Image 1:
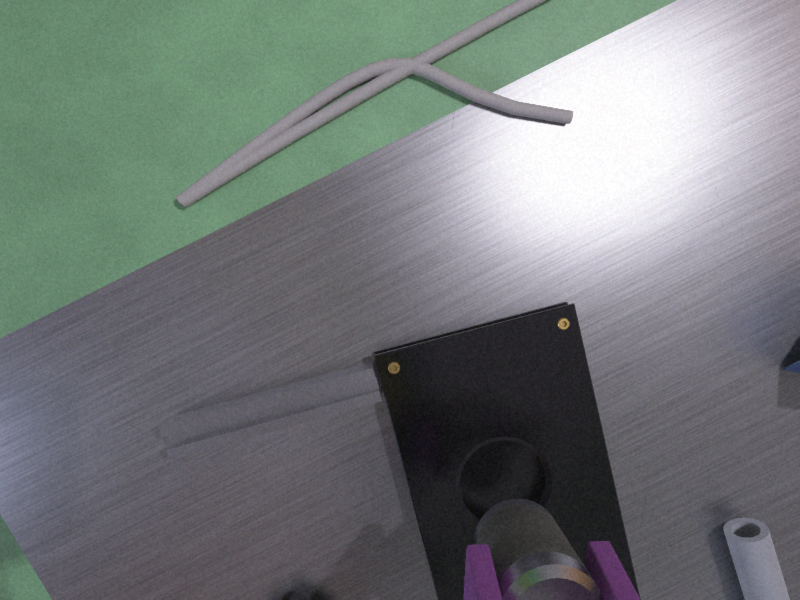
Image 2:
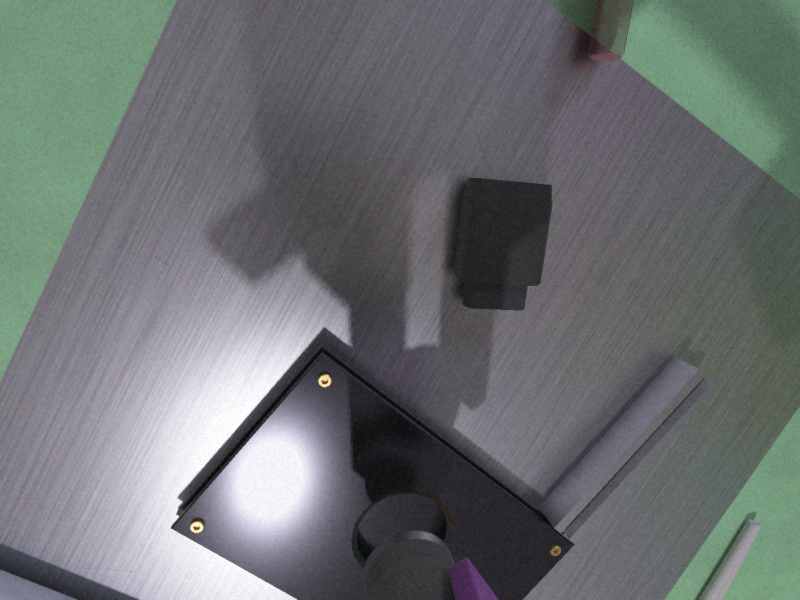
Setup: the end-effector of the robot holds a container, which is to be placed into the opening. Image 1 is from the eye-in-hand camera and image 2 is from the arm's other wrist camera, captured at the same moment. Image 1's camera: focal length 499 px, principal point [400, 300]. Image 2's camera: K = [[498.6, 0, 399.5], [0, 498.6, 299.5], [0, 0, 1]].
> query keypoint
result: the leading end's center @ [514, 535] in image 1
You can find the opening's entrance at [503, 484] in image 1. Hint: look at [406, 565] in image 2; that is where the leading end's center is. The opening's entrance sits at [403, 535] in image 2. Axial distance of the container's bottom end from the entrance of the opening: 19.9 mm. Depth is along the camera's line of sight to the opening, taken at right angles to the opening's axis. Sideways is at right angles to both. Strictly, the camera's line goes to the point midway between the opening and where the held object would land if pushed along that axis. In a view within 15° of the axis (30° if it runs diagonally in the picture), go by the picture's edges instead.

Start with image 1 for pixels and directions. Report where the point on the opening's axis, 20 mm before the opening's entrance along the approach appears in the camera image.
[520, 514]
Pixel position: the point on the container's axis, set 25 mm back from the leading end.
[540, 590]
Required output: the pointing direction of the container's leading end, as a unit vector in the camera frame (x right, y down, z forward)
[-0.03, -0.08, 1.00]
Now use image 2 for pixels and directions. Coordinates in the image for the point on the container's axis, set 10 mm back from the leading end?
[414, 593]
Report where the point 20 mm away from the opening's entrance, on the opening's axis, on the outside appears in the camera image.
[415, 583]
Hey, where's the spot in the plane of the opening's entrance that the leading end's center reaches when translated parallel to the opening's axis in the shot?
[395, 519]
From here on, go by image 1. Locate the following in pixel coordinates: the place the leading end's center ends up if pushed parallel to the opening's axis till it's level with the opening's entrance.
[499, 504]
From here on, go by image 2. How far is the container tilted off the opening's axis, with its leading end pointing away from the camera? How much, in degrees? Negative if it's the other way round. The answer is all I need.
0
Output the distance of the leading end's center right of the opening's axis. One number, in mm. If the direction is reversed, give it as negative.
-1
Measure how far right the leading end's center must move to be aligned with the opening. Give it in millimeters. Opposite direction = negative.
1
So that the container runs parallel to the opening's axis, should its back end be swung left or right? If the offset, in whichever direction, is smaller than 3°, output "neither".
neither
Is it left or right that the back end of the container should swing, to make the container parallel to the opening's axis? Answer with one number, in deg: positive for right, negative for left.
-1
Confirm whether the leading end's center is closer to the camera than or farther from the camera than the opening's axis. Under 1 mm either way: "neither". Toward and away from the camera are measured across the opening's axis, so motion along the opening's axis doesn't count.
closer
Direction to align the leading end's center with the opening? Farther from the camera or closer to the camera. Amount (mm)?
farther, 7 mm
